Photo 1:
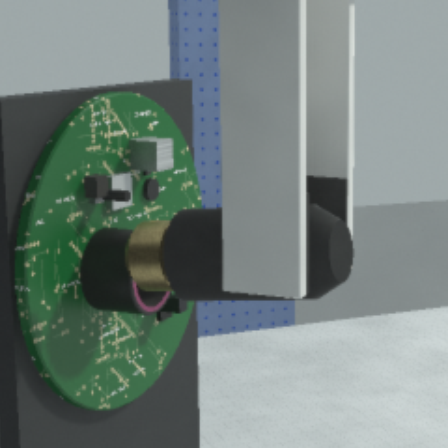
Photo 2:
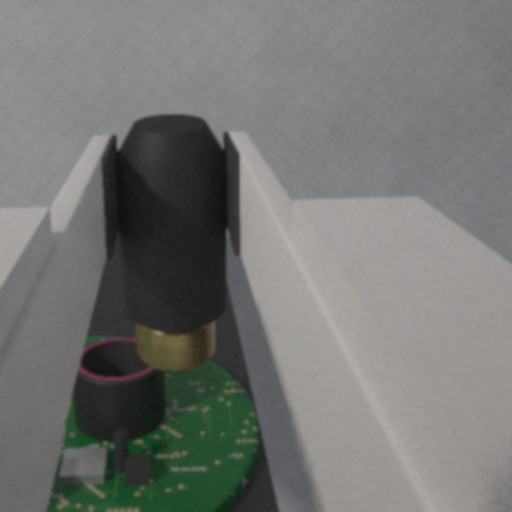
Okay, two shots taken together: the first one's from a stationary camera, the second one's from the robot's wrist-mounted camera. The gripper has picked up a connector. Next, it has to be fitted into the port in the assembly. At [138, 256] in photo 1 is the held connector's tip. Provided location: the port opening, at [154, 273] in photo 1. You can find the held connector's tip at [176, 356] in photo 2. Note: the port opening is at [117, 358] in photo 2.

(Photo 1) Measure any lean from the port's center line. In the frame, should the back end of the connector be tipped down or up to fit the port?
down
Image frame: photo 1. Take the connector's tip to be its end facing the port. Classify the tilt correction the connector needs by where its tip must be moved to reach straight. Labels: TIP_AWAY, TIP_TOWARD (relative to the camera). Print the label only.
TIP_TOWARD
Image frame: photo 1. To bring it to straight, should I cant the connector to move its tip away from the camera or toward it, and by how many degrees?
Tip toward the camera, 2°
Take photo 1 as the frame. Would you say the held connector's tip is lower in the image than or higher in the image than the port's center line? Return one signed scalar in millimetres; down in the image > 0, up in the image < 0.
-4.1
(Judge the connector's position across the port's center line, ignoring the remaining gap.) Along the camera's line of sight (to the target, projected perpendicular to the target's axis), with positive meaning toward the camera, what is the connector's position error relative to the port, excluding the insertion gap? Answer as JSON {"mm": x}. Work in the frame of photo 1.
{"mm": 15.7}
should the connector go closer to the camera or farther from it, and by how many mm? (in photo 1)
farther from the camera, 15.7 mm
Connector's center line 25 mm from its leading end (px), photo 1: [227, 254]
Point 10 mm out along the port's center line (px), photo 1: [187, 277]
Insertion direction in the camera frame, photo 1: [-0.96, -0.09, 0.26]
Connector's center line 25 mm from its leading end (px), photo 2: [173, 257]
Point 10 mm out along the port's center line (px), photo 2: [116, 319]
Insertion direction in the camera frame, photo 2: [0.02, 0.98, 0.21]
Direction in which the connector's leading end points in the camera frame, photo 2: [0.02, 0.95, 0.32]
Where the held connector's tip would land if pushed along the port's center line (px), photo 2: [176, 373]
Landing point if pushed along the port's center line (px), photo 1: [123, 254]
